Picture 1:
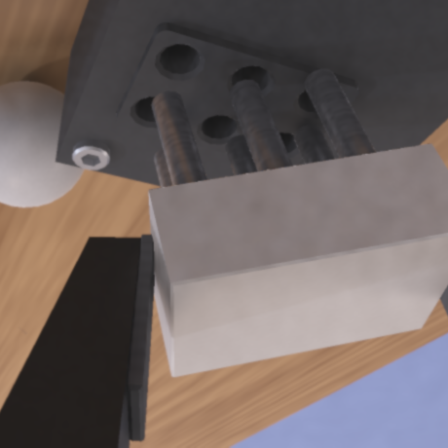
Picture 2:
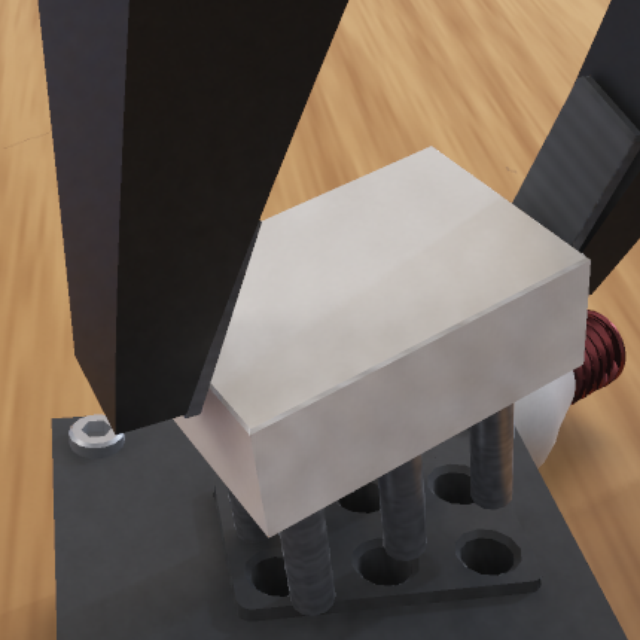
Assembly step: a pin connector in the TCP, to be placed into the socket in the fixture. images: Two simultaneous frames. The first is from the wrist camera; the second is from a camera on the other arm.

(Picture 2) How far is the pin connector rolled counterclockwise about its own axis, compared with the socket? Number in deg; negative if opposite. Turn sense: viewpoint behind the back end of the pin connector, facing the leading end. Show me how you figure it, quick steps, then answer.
Across its leading end, its midline runs from [271, 568] to [470, 455]
Matched to the socket, that would run from [255, 535] to [490, 485]
So it's rolled about 21° counterclockwise
Answer: +21
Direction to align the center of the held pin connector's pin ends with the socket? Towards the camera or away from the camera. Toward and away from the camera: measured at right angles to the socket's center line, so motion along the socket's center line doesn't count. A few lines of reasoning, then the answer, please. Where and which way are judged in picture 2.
Picture 2: leading end at [374, 510], socket at [373, 525]
Picture 1: leading end at [241, 119], socket at [234, 107]
Let g be the gap along the axis, d the offset away from picture 2's camera, and s the offset to the right in picture 2
s ≈ -0.1 mm
In picture 2 it looks 1.7 mm out along the axis: 0.75 g + 0.66 d = 1.7
In picture 1 it looks 1.0 mm across the axis (right is positive): -0.71 d - 0.7 s = 1.0
Solving: g = 3.4 mm, d = -1.3 mm
Answer: Away
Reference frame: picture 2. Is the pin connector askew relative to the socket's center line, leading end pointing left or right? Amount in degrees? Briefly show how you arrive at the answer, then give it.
Leading end at [374, 510]
30 mm back along its center line: [355, 308]
If it were straight, that would be at [399, 281]
The difference has a component of 39.8 px left
At about 10.16 px/mm, that's 39.8 / 10.16 = 3.9 mm
Its back end leans asin(3.9 / 30) = 7° that way, so its leading end points right
Answer: 7° right
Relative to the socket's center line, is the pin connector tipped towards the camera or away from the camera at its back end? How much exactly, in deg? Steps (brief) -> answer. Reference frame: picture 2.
If it were straight, the pin connector would be seen about 49° from end-on
It's seen about 40° from end-on
Its back end leans 49 - 40 = 9° towards the camera, so its leading end points away from the camera
Answer: 9° towards
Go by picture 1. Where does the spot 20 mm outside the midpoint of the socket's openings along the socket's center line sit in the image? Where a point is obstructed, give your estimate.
[241, 208]
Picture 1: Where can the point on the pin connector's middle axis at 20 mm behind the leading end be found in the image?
[279, 218]
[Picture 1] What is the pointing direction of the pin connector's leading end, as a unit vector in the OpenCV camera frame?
[-0.20, -0.76, 0.62]
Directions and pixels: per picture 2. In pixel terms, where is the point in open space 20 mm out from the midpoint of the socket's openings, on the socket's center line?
[389, 383]
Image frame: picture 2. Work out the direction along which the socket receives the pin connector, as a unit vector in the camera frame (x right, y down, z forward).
[-0.07, 0.84, 0.54]
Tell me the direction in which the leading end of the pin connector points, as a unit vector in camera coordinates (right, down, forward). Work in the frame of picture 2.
[0.08, 0.75, 0.66]
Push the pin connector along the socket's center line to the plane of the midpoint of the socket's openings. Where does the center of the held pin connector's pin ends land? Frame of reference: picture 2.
[371, 532]
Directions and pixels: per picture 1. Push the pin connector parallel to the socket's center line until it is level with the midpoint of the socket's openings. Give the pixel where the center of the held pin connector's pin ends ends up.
[240, 103]
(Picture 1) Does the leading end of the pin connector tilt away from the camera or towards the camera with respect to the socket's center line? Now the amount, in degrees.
1° away
